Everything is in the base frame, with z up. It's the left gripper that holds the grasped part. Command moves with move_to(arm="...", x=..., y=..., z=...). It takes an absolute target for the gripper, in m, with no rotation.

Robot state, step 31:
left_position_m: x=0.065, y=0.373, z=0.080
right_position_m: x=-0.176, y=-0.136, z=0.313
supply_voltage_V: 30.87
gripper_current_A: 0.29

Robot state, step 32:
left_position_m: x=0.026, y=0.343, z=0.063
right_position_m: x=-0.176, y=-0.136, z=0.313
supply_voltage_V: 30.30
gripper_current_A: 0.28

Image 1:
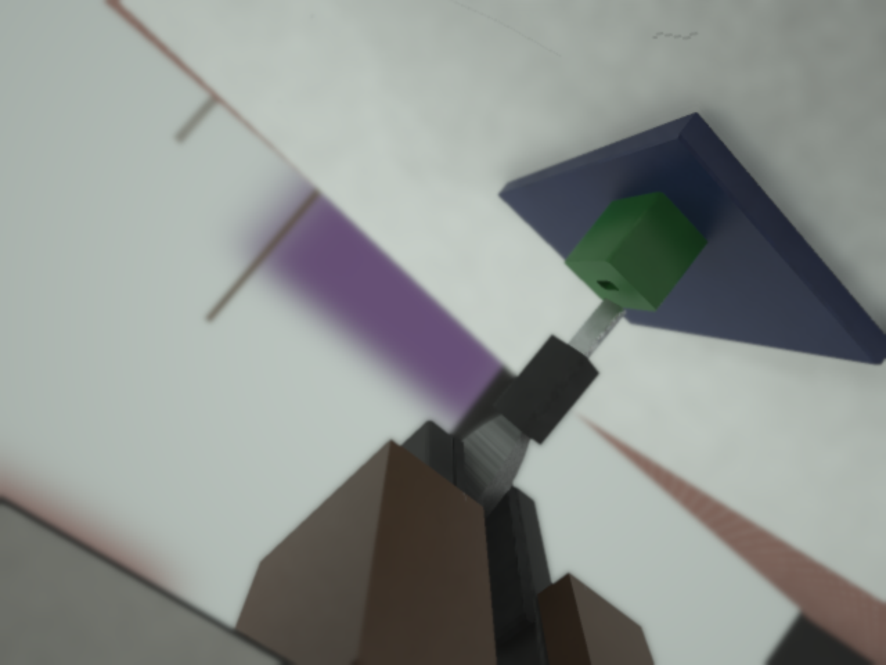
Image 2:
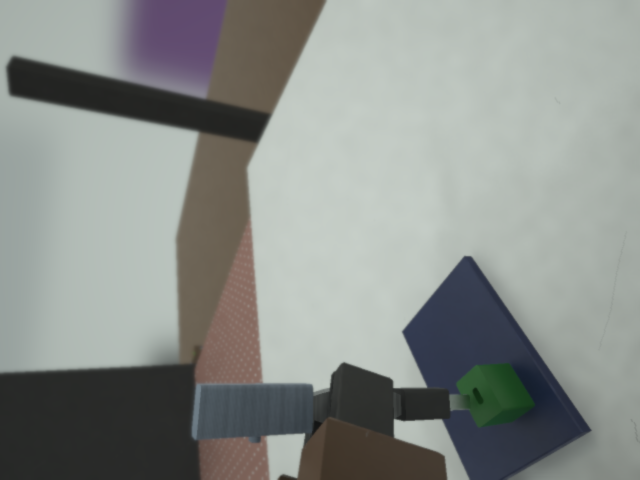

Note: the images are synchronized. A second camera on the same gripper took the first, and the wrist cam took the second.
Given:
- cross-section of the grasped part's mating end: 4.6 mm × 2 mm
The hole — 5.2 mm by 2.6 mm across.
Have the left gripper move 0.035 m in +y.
move_to(arm="left", x=0.026, y=0.378, z=0.063)
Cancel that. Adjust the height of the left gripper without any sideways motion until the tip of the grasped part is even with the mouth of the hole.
move_to(arm="left", x=0.026, y=0.343, z=0.061)
